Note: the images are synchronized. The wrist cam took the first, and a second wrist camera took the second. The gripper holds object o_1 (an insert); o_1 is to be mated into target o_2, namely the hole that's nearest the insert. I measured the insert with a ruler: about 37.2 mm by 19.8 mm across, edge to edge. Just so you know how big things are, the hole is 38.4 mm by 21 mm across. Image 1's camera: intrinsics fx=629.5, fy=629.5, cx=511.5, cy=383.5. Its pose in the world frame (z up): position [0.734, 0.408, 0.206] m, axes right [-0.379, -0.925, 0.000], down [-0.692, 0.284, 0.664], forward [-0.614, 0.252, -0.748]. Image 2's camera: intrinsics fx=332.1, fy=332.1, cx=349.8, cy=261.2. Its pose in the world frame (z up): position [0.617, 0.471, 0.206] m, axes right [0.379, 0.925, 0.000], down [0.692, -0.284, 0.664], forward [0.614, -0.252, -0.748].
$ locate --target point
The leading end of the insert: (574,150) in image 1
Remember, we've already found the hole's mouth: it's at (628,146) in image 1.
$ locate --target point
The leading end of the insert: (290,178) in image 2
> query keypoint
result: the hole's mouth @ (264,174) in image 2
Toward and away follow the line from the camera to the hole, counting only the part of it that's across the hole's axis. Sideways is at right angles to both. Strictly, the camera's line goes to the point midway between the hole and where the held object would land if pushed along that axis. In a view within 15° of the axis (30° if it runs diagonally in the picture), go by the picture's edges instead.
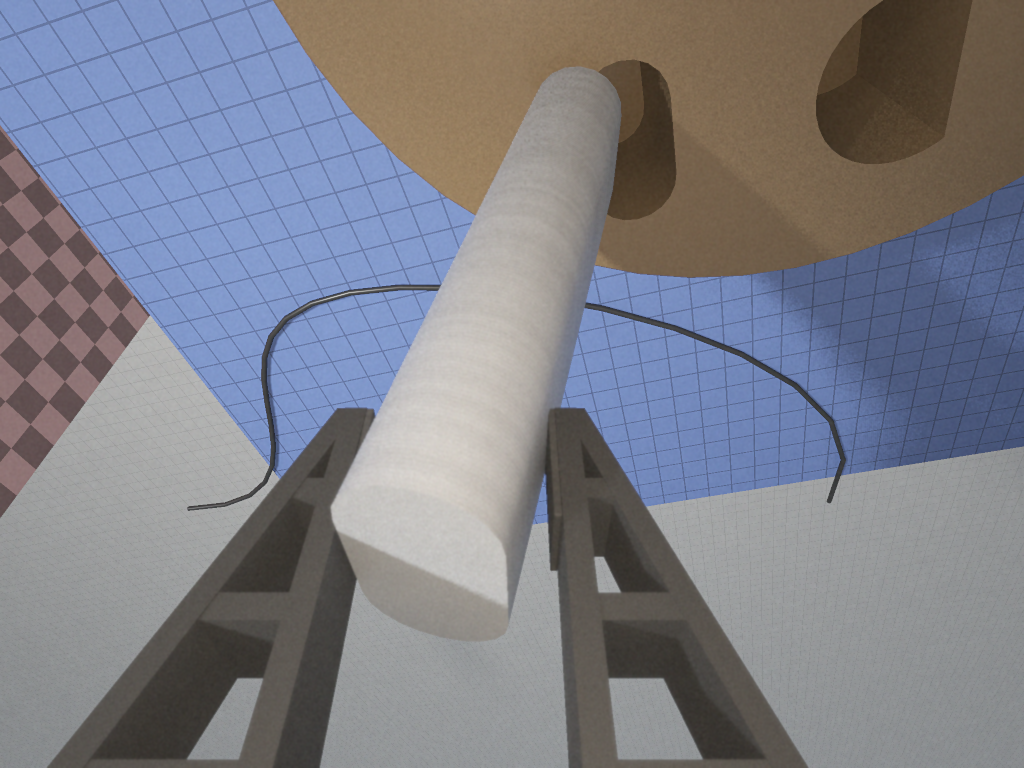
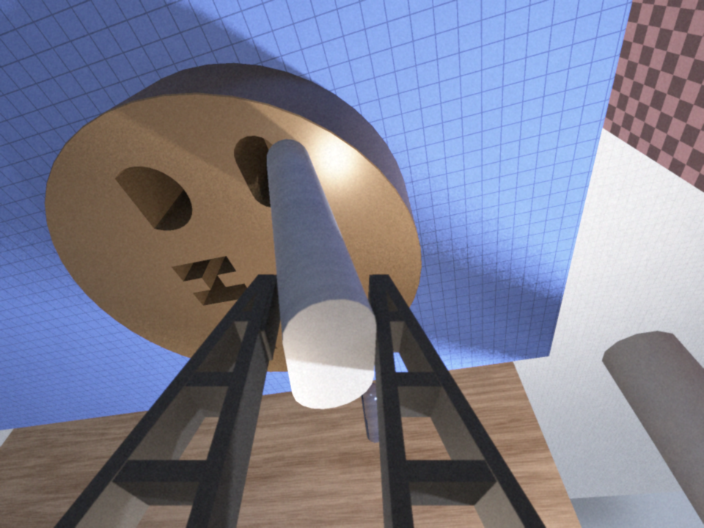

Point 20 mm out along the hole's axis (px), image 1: (641,182)
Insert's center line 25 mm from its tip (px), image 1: (554,206)
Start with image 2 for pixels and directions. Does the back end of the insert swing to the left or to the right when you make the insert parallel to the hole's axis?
Left
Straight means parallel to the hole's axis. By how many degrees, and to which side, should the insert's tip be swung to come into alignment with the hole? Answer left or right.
10 degrees, right
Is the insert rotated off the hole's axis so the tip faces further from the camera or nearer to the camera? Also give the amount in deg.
Further, 11°
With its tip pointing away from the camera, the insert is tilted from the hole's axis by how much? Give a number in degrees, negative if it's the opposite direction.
11
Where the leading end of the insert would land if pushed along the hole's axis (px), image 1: (573,144)
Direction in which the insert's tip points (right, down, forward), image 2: [-0.23, -0.57, 0.79]
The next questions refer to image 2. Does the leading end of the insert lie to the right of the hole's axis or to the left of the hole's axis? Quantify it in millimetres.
Right, 12.2 mm
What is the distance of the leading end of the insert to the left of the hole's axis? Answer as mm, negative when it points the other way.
-12.2
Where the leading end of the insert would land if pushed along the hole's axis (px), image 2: (291,175)
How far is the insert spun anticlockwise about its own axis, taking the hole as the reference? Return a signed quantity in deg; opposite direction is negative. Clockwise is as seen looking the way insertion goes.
-14
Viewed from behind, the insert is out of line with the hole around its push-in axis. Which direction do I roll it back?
Counterclockwise
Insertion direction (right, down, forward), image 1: [0.00, -0.66, 0.75]
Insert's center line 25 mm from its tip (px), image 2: (295,201)
